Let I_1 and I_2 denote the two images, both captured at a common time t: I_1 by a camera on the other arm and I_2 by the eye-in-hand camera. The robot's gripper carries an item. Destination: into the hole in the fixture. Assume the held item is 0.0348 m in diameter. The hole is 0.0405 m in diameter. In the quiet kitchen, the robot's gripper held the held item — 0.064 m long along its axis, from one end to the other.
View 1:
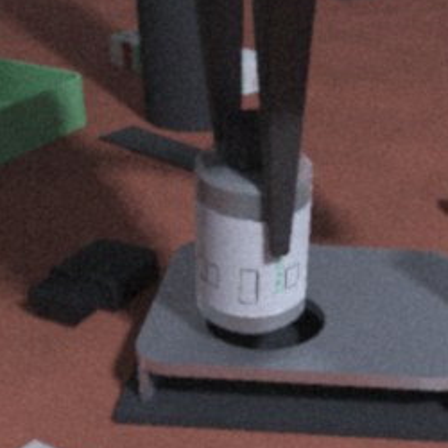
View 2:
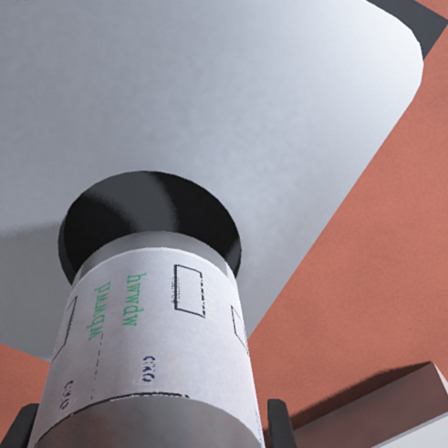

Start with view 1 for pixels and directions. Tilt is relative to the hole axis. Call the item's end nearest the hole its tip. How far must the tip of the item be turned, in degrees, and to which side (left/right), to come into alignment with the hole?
2 degrees, right

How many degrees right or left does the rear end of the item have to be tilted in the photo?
2° left.

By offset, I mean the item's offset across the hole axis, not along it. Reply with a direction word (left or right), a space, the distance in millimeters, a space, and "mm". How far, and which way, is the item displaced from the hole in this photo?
left 4.9 mm

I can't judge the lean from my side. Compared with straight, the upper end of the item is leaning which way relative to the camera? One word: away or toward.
toward

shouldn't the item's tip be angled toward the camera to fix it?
yes

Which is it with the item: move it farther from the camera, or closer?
Move it farther from the camera, 3.8 mm.

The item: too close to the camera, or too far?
Too close
